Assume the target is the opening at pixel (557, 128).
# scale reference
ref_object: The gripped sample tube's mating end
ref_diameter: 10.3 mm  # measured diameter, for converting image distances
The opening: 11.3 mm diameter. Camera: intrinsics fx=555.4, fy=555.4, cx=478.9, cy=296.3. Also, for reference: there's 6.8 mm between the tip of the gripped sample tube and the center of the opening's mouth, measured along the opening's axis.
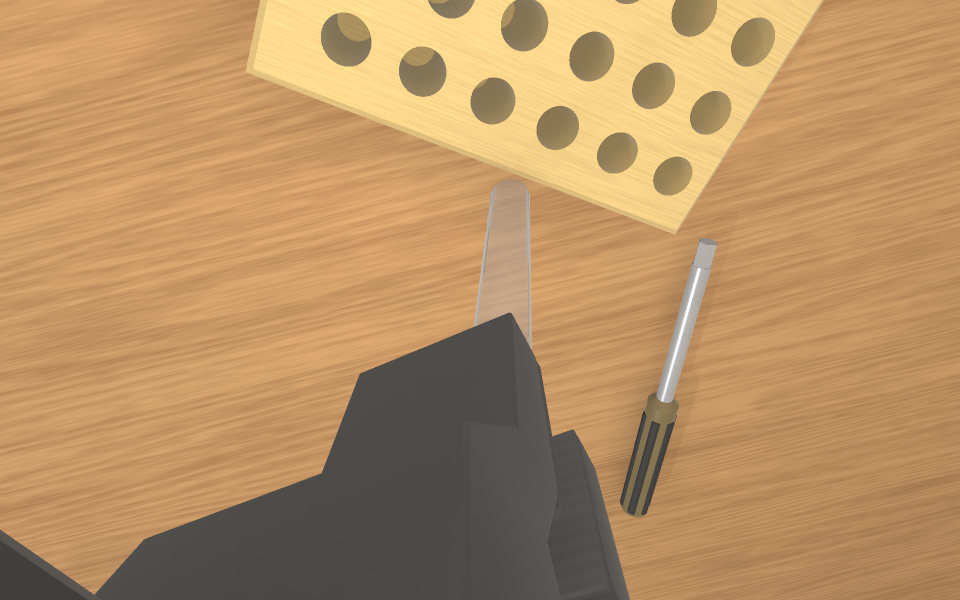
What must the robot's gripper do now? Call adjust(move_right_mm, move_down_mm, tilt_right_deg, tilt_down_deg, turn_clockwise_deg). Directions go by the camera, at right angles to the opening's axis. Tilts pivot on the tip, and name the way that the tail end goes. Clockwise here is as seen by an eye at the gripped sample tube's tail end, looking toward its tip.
adjust(13.2, -15.3, 11, -3, 0)
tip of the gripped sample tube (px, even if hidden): (510, 196)
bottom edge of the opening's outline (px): (556, 150)
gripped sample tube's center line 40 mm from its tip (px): (505, 280)
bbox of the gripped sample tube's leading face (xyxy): [492, 180, 528, 212]
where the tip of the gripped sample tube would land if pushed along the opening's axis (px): (505, 187)
